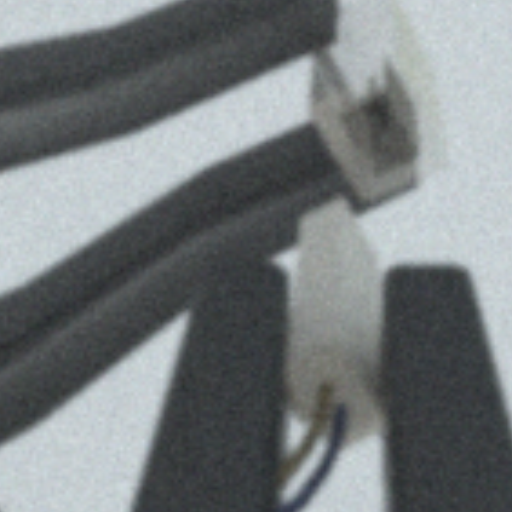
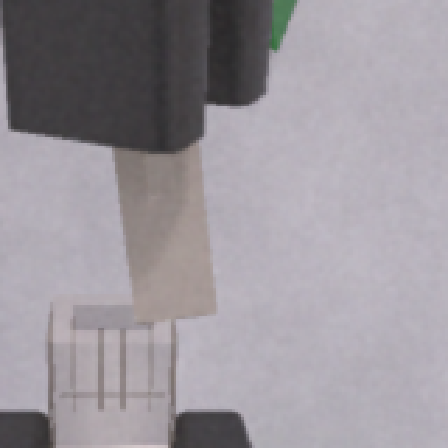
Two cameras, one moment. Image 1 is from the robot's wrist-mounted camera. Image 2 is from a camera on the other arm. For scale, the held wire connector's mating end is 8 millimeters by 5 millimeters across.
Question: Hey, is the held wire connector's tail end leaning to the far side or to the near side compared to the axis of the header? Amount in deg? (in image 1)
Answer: near side, 8.0°
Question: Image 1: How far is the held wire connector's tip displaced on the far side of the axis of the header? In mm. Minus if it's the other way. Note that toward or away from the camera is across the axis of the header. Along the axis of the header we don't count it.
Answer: 9.1
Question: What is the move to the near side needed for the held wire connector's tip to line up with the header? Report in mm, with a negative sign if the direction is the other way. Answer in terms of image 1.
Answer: 9.1
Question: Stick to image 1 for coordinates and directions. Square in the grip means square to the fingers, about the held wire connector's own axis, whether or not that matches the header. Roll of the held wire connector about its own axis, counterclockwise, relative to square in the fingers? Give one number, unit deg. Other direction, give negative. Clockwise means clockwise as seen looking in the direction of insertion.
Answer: 30.0
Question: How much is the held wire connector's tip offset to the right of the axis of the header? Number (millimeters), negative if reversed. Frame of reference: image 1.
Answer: -4.5
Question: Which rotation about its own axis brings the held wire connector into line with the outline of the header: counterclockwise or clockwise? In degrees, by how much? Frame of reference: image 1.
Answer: clockwise, 2.0°
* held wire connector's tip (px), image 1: [340, 236]
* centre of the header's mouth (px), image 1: [379, 136]
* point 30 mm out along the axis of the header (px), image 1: [389, 314]
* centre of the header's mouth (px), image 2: [111, 317]
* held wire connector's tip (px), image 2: [174, 310]
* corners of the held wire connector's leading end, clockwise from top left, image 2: [133, 304], [210, 294], [217, 315], [136, 326]
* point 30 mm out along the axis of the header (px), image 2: [111, 49]
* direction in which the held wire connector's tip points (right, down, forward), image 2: [0.13, 0.95, 0.28]
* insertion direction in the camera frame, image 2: [0.00, 0.94, 0.33]
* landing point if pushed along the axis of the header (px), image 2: [173, 356]
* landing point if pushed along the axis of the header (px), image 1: [340, 208]
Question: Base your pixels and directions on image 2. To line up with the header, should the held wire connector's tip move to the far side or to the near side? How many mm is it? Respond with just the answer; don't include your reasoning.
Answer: far side, 7.8 mm
